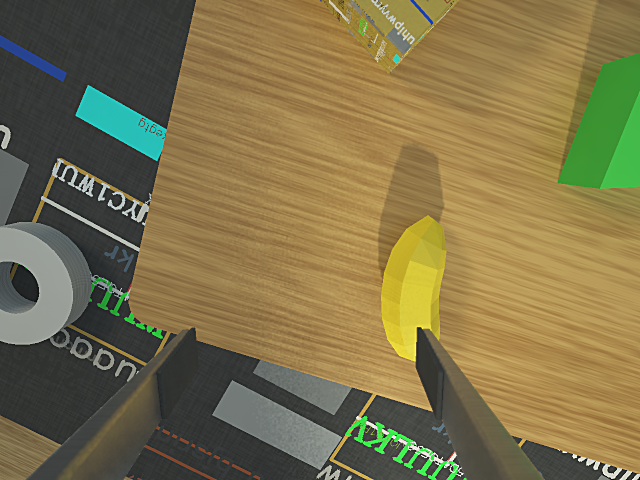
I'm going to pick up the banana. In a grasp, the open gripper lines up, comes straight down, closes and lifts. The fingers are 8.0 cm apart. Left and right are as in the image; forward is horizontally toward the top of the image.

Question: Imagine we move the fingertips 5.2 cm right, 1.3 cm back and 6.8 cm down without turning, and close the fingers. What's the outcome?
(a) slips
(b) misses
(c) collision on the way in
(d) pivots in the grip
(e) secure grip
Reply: b
